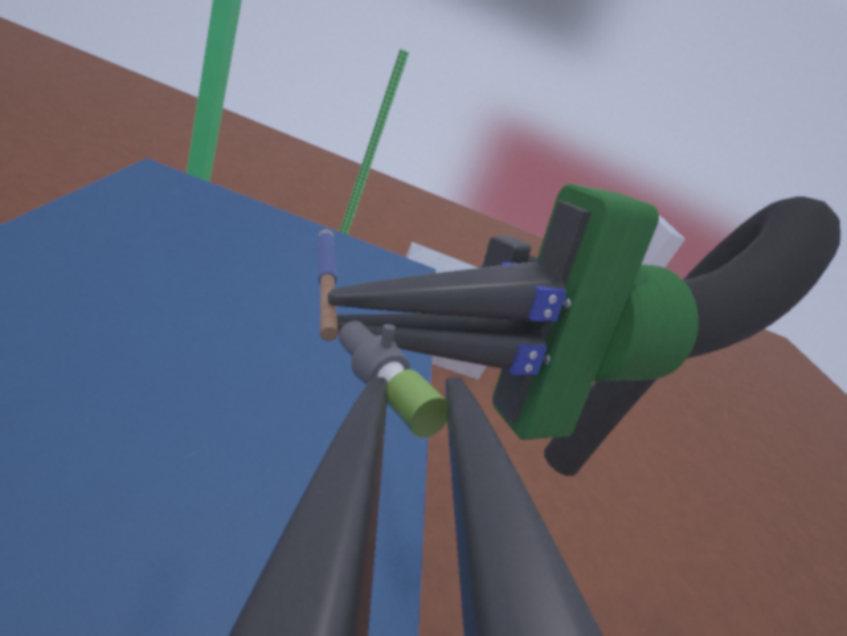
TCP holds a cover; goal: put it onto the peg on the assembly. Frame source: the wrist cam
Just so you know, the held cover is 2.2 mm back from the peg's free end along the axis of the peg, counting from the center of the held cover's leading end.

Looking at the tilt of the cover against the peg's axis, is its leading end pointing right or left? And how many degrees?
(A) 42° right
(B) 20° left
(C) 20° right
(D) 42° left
B

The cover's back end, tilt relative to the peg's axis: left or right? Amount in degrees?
20° right

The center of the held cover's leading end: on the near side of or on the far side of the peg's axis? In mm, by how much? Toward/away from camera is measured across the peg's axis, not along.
0.1 mm to the near side

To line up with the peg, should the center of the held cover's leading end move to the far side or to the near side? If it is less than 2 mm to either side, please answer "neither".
neither

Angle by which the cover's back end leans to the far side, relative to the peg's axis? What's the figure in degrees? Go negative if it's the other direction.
1

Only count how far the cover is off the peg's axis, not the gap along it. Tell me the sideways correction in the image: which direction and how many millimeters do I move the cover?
Left, 9.5 mm

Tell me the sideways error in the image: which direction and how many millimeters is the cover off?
Right, 9.5 mm
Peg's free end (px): (329, 334)
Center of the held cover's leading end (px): (352, 334)
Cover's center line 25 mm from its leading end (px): (377, 361)
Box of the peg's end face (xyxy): [321, 327, 336, 340]
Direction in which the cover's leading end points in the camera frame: [-0.50, -0.39, 0.77]
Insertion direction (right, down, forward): [-0.18, -0.43, 0.89]
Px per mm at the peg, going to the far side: 2.1
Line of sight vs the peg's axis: 27°
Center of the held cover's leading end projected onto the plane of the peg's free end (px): (351, 332)
